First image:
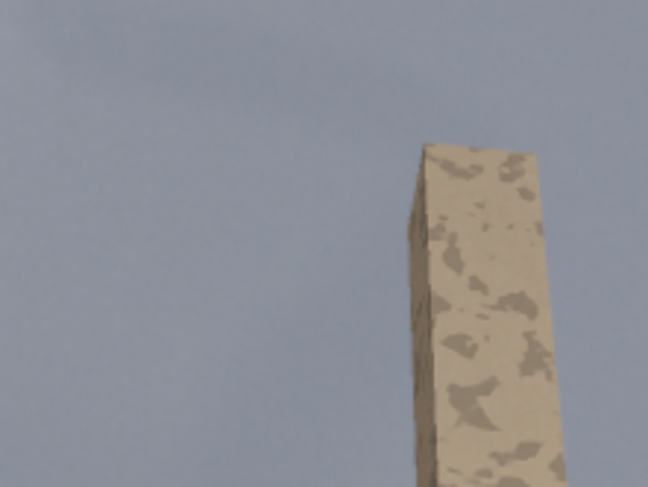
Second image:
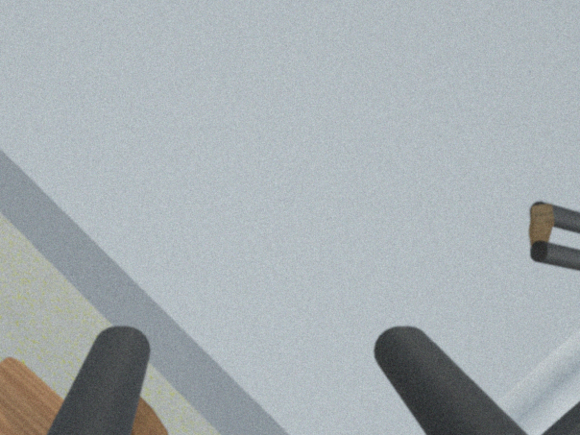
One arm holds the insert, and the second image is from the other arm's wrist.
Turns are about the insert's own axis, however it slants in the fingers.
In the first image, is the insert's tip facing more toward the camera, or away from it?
away
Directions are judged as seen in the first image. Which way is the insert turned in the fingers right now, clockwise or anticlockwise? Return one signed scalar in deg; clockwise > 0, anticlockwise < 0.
7
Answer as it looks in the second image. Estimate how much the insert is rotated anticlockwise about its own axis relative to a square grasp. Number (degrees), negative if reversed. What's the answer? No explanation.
7
